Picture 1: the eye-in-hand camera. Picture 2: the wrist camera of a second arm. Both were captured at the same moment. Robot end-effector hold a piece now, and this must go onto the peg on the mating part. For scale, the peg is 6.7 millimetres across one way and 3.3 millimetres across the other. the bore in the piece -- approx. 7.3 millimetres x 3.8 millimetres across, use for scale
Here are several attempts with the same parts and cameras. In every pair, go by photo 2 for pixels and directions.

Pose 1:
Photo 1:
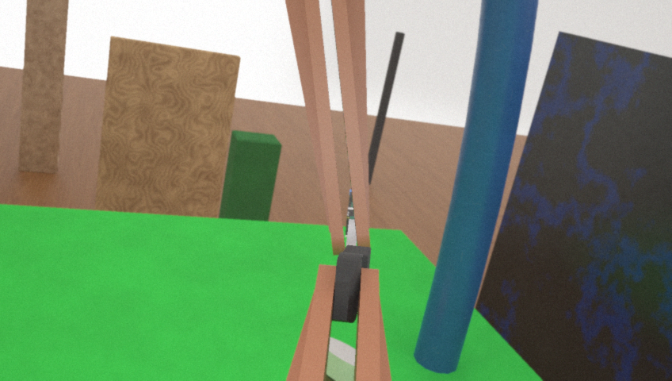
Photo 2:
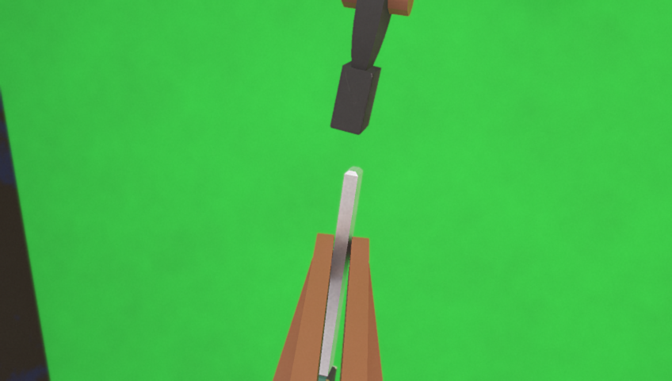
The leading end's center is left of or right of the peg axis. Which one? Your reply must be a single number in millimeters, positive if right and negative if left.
-3
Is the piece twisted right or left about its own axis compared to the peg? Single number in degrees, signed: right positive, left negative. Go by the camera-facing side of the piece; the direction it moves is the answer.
0
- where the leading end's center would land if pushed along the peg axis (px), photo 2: (343, 169)
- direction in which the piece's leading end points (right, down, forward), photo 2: [-0.20, 0.92, 0.34]

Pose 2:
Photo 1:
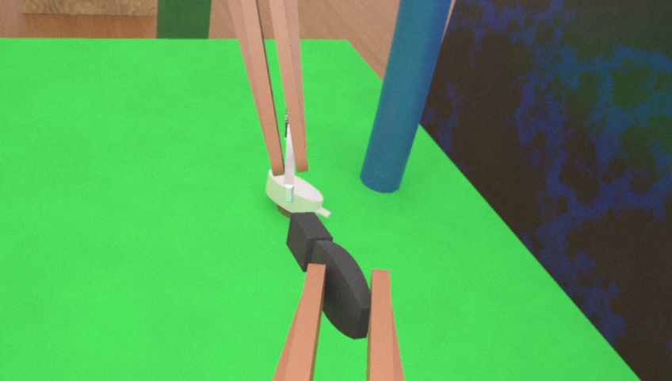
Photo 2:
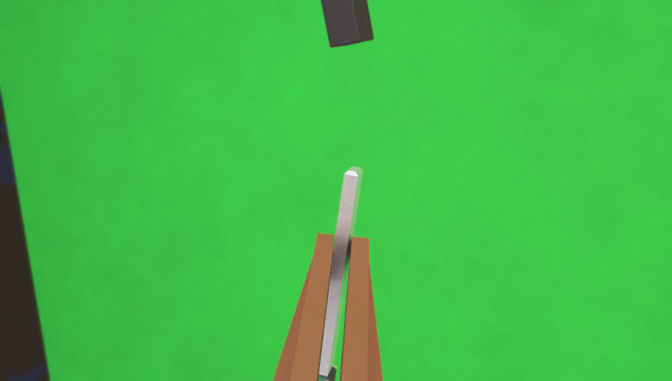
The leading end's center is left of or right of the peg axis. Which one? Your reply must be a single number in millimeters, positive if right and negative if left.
-5
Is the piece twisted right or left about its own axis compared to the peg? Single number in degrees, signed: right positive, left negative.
-7
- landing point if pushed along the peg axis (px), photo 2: (334, 170)
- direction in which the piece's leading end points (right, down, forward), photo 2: [0.20, 0.96, 0.19]

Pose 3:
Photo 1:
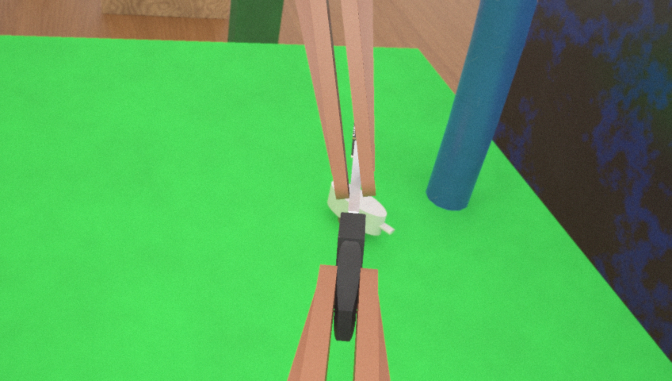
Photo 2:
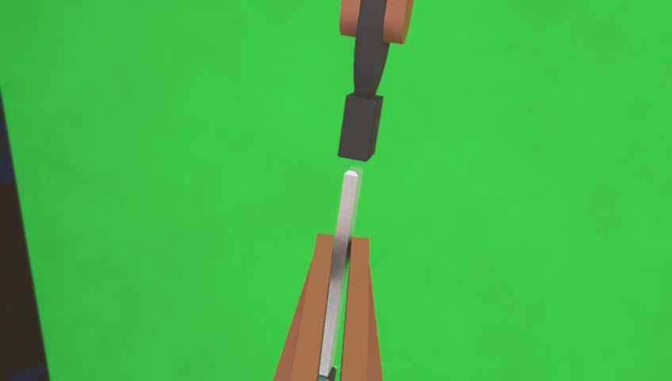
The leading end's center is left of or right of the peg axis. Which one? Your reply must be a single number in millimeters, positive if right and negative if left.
0
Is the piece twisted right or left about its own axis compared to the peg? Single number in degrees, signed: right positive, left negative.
0
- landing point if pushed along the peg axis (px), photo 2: (354, 168)
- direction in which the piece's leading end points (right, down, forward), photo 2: [-0.14, 0.95, 0.27]
